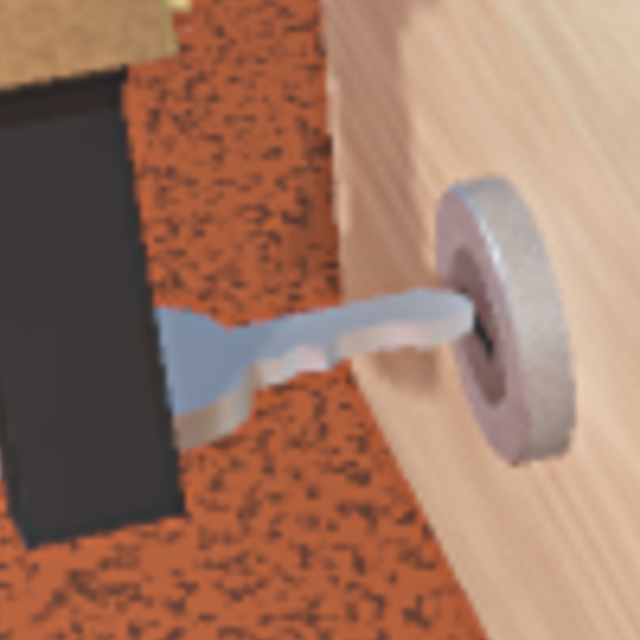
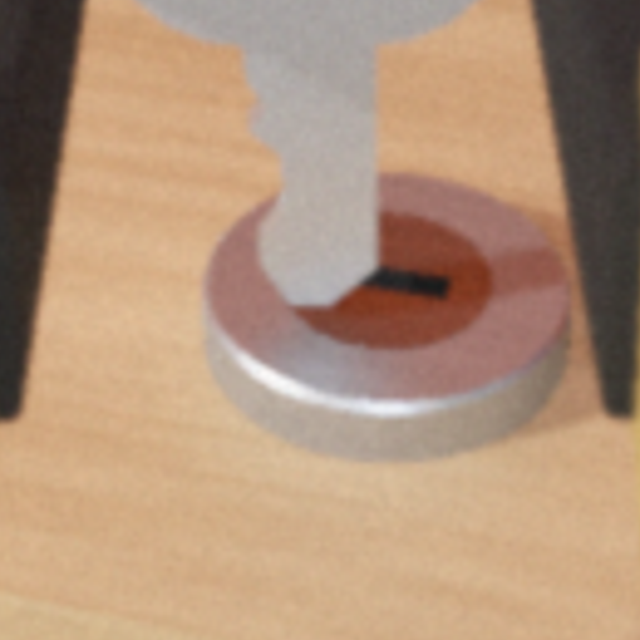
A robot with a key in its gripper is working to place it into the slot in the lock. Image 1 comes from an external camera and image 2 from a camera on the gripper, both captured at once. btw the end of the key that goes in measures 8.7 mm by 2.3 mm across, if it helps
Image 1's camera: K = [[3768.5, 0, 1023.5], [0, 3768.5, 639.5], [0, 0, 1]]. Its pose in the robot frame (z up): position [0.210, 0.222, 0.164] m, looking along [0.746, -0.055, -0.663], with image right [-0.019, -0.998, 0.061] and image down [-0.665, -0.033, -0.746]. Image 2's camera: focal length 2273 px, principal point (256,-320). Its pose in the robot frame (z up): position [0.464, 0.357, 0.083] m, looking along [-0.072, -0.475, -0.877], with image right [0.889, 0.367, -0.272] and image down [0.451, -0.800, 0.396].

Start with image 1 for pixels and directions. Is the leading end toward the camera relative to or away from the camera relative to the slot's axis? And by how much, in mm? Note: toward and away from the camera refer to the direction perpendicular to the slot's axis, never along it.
toward, 6.4 mm
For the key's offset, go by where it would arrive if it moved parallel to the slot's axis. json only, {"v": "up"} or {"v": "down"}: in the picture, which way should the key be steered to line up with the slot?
{"v": "down"}
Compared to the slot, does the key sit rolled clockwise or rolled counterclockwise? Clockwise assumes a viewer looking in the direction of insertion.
counterclockwise
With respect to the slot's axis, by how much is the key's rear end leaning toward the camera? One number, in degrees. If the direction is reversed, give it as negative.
0
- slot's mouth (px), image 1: (478,327)
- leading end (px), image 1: (469,310)
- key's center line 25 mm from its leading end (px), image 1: (186,370)
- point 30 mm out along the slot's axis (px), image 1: (145,398)
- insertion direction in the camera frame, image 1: [0.91, -0.23, 0.35]
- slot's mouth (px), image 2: (386,279)
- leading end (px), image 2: (310,293)
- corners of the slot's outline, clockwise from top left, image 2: (327,257), (453,278), (445,301), (319,279)
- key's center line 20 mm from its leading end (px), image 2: (308,41)
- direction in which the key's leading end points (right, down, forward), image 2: [0.02, 0.91, 0.41]
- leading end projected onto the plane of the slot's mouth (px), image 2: (310,317)
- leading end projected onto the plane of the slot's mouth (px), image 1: (491,306)
